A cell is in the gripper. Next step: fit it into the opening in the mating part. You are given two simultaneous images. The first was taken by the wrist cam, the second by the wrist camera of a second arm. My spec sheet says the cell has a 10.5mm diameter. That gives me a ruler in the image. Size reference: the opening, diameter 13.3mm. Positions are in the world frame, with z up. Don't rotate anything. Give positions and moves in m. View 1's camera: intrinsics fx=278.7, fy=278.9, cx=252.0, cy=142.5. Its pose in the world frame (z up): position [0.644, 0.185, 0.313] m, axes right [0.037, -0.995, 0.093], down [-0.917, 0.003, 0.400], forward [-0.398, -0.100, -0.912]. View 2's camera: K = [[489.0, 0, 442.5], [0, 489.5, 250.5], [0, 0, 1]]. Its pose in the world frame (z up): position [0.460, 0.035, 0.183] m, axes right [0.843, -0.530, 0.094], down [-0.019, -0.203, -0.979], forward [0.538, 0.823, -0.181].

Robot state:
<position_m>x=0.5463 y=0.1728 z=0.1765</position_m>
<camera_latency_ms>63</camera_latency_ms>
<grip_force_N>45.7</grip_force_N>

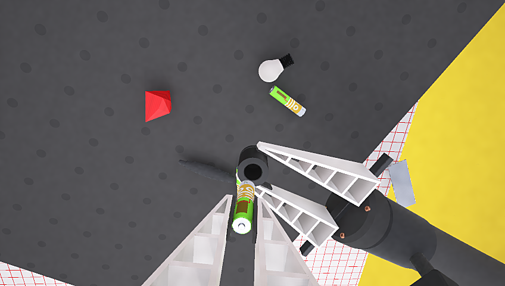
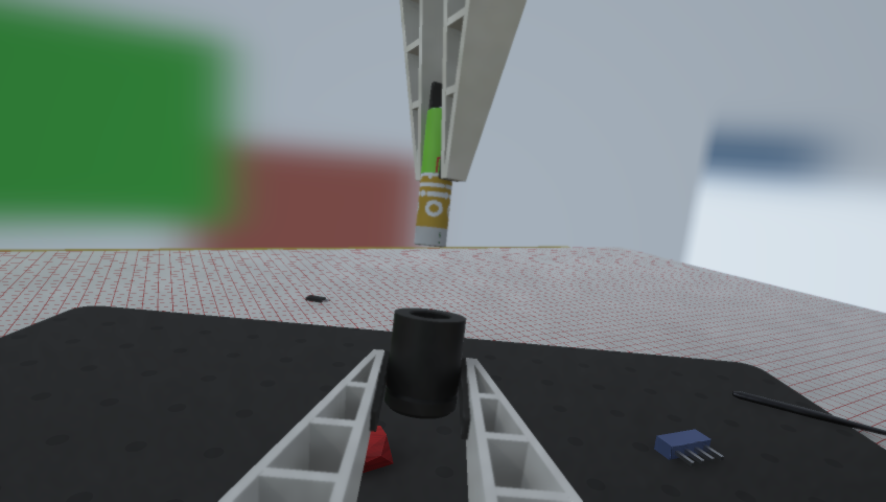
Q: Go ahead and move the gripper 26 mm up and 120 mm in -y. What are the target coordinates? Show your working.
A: Now at x=0.5463 y=0.1728 z=0.1765
Move by x=0.0000 y=-0.1200 z=0.0260
x: 0.5463 + 0.0000 = 0.5463
y: 0.1728 - 0.1200 = 0.0528
z: 0.1765 + 0.0260 = 0.2025
=> x=0.5463 y=0.0528 z=0.2025
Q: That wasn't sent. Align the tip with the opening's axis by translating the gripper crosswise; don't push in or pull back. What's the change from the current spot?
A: x=0.0011 y=-0.0035 z=0.0003
